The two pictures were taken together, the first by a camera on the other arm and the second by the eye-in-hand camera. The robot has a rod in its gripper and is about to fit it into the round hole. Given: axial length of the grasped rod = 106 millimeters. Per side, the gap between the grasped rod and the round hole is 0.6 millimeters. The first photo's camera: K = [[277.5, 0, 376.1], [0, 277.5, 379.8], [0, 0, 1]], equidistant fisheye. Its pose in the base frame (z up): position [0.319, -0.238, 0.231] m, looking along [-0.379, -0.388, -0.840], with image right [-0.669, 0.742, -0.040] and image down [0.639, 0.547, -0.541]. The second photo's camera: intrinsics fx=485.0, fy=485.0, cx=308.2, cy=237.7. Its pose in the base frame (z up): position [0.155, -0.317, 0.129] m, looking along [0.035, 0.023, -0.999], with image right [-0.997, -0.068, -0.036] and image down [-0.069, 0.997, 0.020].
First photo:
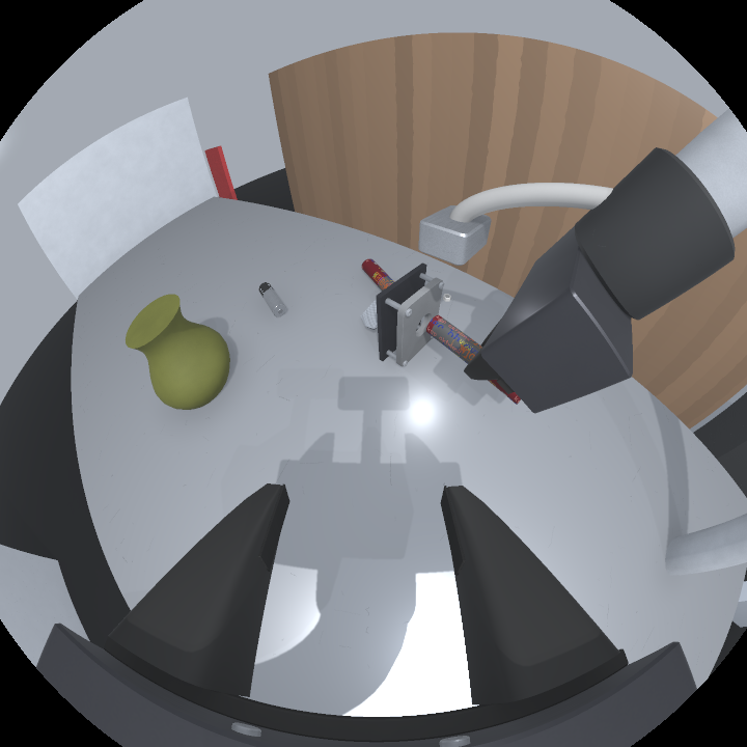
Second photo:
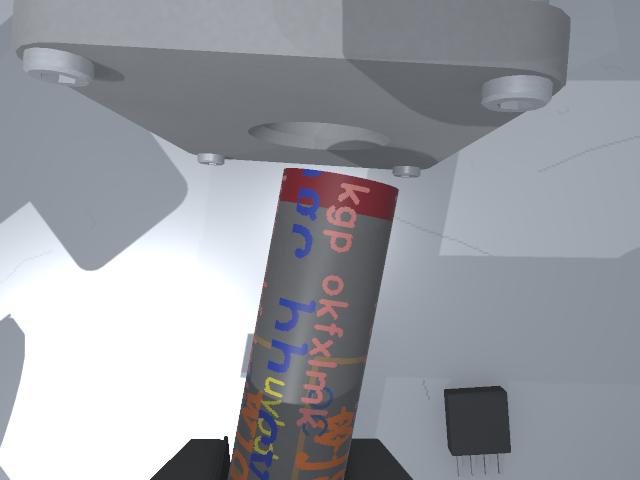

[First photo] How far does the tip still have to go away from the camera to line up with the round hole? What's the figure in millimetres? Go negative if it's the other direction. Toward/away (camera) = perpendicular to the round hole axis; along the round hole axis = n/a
-0.5

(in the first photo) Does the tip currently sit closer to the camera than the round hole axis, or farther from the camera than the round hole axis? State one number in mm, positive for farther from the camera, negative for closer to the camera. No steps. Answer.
0.5

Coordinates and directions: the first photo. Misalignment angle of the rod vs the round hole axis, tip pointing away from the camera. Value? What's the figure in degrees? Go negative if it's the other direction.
4

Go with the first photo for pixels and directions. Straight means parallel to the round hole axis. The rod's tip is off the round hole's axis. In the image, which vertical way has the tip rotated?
Up

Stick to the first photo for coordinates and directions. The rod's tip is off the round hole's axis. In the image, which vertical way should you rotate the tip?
Down

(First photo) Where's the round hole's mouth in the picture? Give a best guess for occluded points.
[423, 325]

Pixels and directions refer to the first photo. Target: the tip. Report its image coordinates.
[433, 324]

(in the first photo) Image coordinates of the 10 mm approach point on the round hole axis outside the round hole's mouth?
[432, 330]

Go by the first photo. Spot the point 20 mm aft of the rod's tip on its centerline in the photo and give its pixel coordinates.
[449, 336]

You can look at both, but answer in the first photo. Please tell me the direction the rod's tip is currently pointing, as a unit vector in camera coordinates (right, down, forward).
[-0.66, -0.62, 0.42]

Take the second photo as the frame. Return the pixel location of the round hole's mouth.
[318, 137]

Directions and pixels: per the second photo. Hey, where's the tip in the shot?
[340, 180]

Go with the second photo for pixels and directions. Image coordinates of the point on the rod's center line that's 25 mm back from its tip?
[314, 319]

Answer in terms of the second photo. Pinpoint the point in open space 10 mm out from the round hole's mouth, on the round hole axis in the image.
[315, 193]

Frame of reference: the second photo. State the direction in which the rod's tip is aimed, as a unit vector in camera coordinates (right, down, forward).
[0.18, -0.98, -0.04]

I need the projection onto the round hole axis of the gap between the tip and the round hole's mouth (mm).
7.7

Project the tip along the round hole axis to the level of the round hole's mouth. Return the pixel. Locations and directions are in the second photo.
[344, 136]

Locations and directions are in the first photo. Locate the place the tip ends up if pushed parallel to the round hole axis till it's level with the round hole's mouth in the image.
[426, 320]

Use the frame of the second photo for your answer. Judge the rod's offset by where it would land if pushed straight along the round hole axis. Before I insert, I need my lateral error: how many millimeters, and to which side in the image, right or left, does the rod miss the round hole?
4.4 mm, right

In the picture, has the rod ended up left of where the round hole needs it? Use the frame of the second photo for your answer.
No
